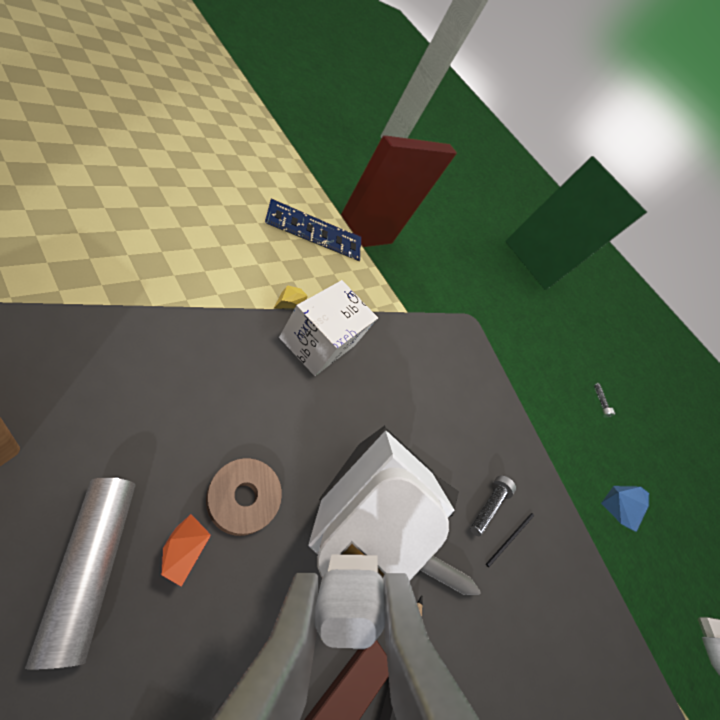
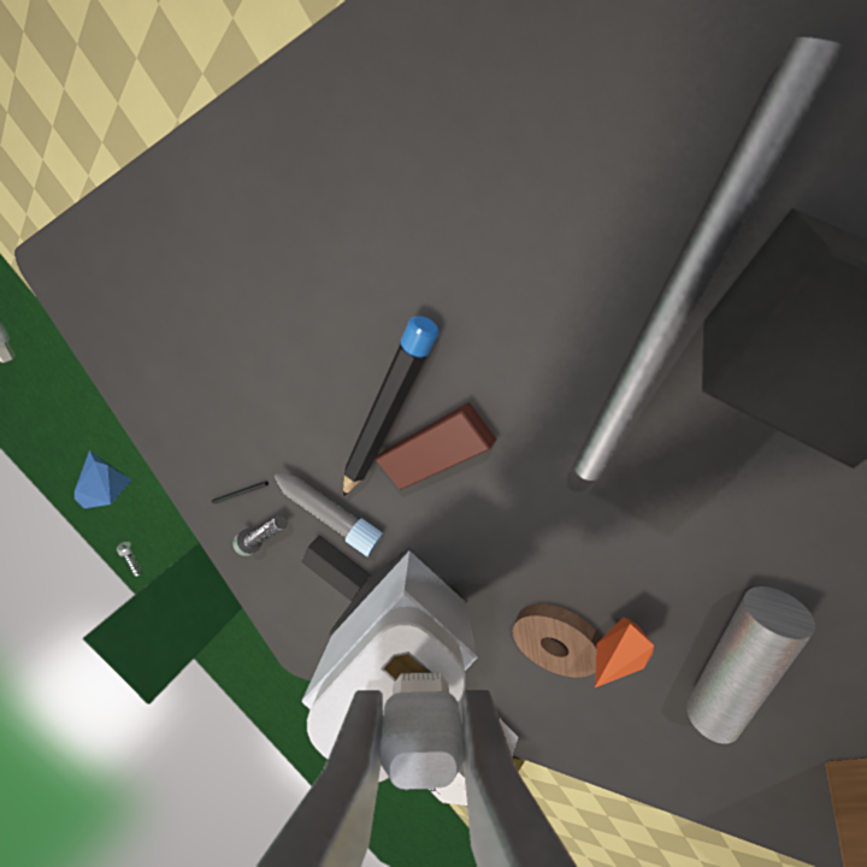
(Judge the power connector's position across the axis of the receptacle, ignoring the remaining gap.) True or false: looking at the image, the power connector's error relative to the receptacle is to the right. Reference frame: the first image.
False

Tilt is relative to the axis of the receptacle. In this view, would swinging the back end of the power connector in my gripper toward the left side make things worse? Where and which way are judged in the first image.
Yes

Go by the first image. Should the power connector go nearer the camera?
No

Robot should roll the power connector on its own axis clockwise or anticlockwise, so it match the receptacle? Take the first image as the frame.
clockwise

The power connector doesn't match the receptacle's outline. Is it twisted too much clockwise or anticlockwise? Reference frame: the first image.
anticlockwise

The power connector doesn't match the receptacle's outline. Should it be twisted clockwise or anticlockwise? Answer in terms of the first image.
clockwise
